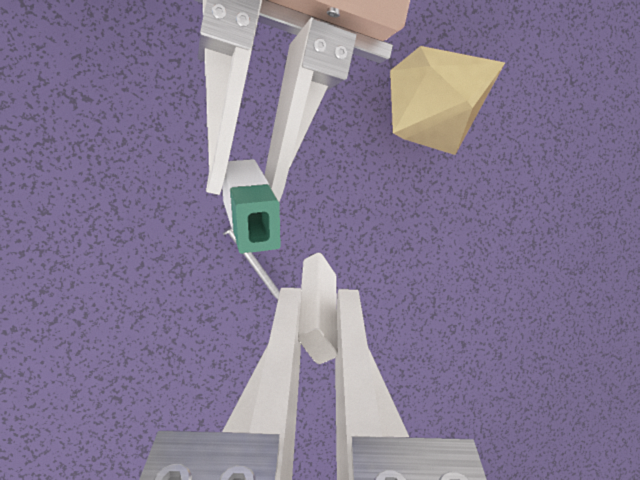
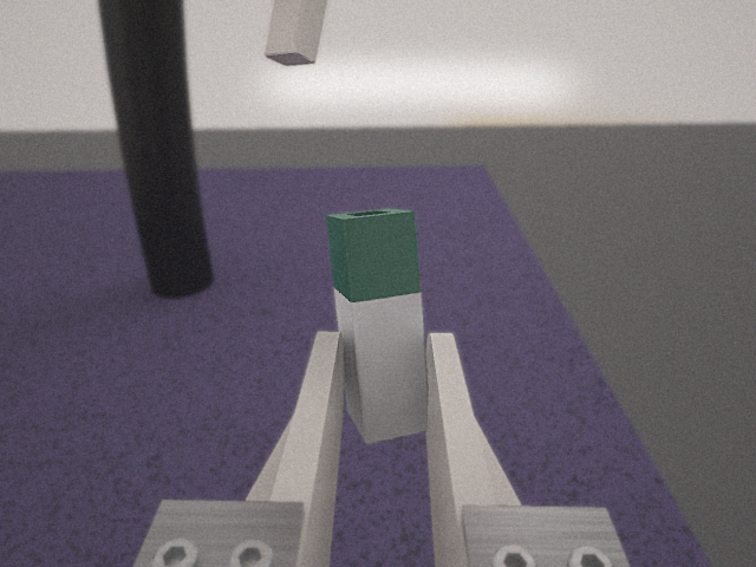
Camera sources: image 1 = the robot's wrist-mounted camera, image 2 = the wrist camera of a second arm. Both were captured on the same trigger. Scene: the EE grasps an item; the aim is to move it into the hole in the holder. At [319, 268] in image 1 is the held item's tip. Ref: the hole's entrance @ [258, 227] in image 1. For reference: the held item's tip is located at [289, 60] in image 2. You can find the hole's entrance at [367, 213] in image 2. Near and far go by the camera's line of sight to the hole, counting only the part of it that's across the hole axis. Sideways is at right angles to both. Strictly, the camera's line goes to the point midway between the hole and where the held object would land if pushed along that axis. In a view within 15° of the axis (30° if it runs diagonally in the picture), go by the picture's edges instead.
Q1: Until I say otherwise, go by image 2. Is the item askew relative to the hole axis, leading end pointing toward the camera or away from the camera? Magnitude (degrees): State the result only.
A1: 5 degrees toward

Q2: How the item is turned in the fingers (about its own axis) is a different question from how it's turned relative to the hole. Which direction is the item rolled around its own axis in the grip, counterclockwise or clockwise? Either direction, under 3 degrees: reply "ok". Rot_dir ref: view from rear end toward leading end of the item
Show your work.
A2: Across its leading end, its midline runs from [276, 54] to [301, 65]
Square in the fingers, that would run from [273, 55] to [304, 64]
So it's rolled about 32° counterclockwise
Answer: Counterclockwise

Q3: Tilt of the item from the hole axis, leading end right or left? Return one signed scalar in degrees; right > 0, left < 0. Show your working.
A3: Leading end at [289, 60]
10 mm back along its center line: [299, 5]
If it were straight, that would be at [282, 2]
The difference has a component of 16.2 px right
At about 5.46 px/mm, that's 16.2 / 5.46 = 3.0 mm
Its rear end leans asin(3.0 / 10) = 17° that way, so its leading end points left
Answer: -17

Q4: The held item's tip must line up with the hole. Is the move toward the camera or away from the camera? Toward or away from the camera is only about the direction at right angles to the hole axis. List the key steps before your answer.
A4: Image 2: leading end at [289, 60], hole at [367, 213]
Image 1: leading end at [319, 268], hole at [258, 227]
Let g be the gap along the axis, d the offset away from image 2's camera, and s the offset to the right in image 2
s ≈ -12.0 mm
In image 2 it looks 29.6 mm out along the axis: 1.0 g + 0.06 d = 29.6
In image 1 it looks 17.5 mm out along the axis: 0.46 g + 0.77 d - 0.43 s = 17.5
Solving: g = 29.7 mm, d = -1.7 mm
Answer: Away

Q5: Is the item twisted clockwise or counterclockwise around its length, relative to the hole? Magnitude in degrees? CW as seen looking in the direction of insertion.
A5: 32 degrees counterclockwise
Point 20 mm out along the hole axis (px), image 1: [271, 256]
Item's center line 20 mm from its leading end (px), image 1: [318, 311]
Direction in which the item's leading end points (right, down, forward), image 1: [0.01, -0.48, 0.88]
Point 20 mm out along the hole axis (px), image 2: [358, 110]
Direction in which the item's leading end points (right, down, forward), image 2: [-0.20, 0.98, 0.09]
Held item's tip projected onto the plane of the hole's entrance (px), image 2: [307, 219]
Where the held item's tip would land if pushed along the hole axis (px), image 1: [294, 224]
